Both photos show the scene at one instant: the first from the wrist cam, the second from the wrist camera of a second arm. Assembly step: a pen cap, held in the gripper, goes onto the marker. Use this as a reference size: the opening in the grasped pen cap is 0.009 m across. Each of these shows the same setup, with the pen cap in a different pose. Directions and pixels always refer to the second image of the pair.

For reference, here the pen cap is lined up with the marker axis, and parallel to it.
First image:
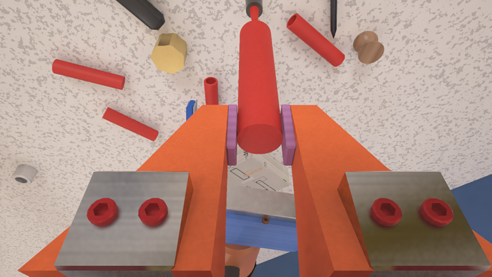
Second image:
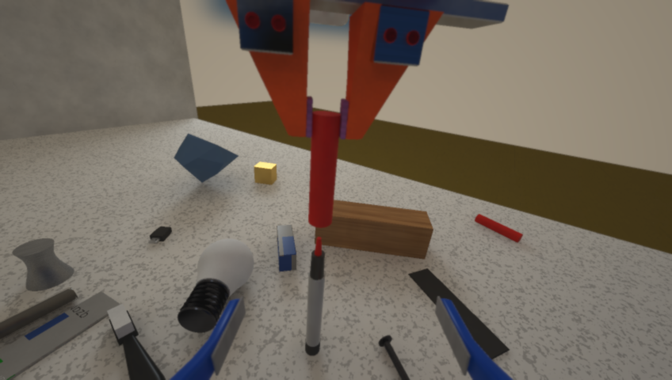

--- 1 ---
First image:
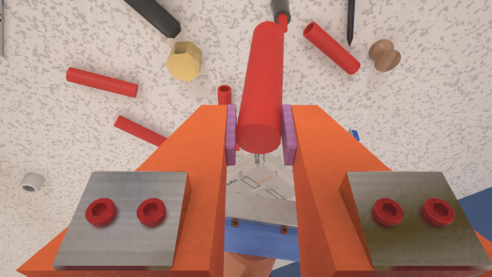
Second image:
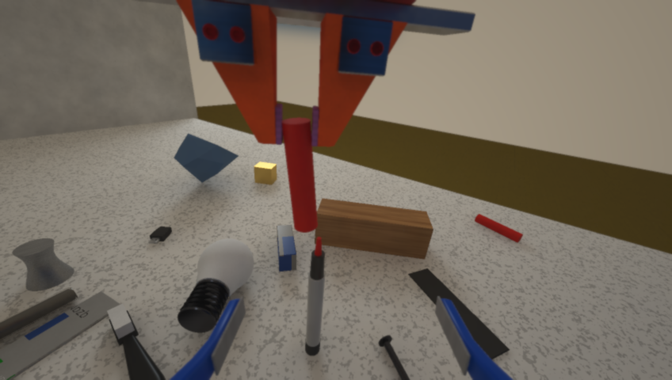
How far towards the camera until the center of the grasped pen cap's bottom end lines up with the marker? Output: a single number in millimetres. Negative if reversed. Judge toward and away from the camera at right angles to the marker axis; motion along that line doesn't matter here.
+0.7
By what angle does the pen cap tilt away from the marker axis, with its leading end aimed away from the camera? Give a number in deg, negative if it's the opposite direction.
+1
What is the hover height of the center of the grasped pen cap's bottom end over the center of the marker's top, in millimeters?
7.3
